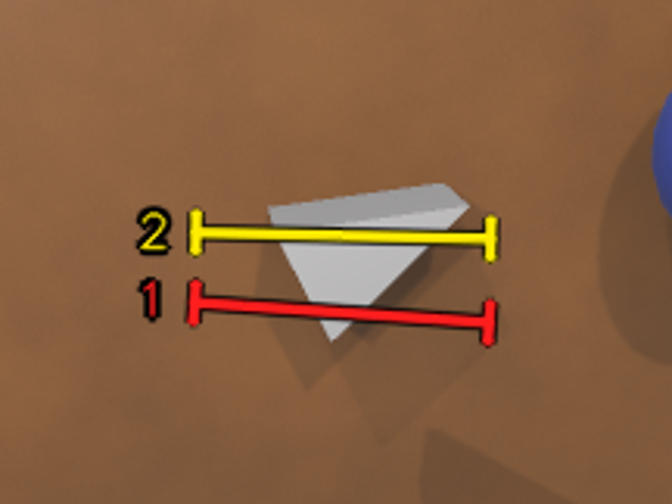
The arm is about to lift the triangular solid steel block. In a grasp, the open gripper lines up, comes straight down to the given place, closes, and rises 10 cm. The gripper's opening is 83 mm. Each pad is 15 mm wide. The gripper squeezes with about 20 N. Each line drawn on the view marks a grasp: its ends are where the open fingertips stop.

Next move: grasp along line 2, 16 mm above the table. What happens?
It's held firmly, and lifts cleanly.
